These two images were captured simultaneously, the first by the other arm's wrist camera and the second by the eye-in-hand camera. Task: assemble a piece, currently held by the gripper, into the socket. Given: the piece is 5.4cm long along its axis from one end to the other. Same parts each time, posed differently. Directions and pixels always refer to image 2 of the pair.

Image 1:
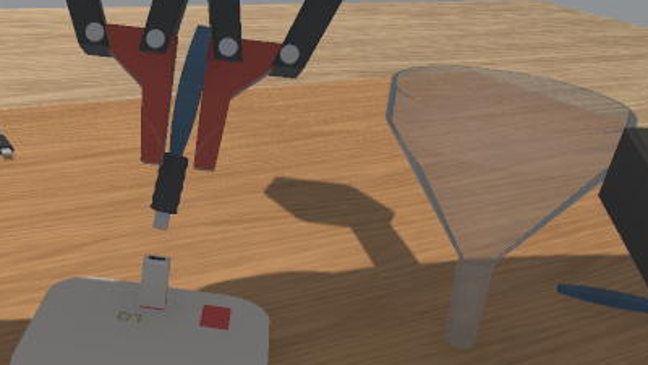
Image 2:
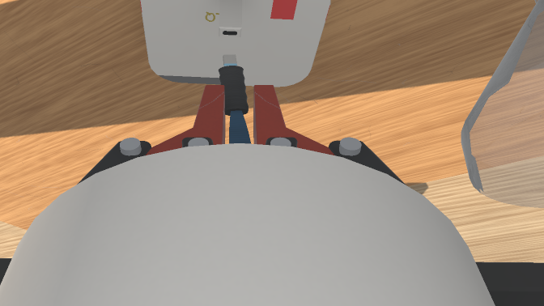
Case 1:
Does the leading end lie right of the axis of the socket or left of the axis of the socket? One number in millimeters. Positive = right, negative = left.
0.0

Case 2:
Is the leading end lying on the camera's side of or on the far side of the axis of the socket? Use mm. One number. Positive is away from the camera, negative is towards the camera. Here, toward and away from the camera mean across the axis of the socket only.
+0.2

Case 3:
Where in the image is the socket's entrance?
(229, 33)

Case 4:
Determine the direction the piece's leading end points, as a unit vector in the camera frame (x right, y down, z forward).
[-0.08, -0.84, 0.54]

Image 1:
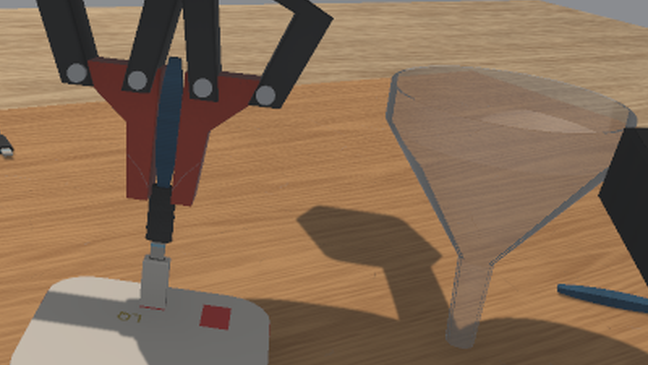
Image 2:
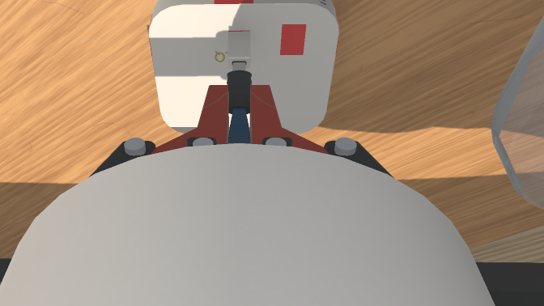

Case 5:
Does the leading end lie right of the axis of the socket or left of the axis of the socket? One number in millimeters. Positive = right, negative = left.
0.0

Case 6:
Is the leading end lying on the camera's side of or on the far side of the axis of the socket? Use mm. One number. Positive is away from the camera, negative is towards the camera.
0.0

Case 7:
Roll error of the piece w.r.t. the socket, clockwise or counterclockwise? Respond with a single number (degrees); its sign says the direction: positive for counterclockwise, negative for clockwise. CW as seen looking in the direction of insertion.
0

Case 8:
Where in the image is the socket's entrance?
(239, 63)

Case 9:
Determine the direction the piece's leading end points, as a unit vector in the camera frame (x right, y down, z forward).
[0.03, -0.72, 0.69]

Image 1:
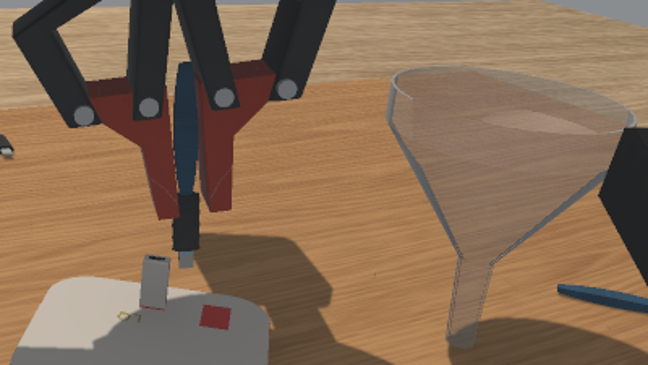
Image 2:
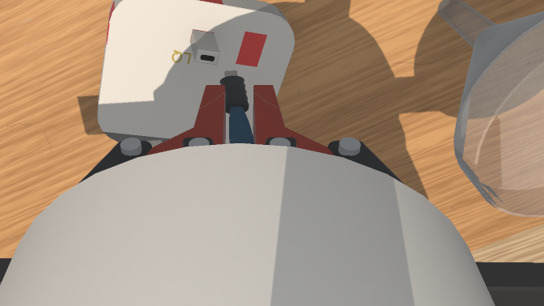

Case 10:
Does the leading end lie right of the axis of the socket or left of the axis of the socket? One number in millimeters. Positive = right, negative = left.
+5.4

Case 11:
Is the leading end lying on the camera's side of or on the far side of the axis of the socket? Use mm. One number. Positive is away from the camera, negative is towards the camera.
+6.9

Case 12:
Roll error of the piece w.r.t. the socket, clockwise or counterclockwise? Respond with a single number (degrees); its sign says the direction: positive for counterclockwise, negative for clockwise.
+16

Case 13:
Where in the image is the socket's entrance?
(207, 58)

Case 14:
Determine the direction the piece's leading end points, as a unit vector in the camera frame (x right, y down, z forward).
[-0.06, -0.59, 0.81]
